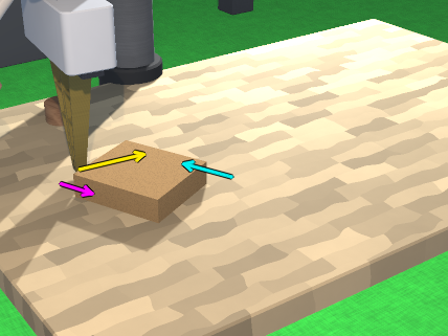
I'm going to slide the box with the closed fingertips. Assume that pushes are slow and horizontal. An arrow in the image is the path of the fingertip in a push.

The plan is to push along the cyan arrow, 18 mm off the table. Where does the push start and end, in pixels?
From [231, 176] to [183, 163]

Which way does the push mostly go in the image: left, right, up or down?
left

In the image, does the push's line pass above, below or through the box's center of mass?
Above it

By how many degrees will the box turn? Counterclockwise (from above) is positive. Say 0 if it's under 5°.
19
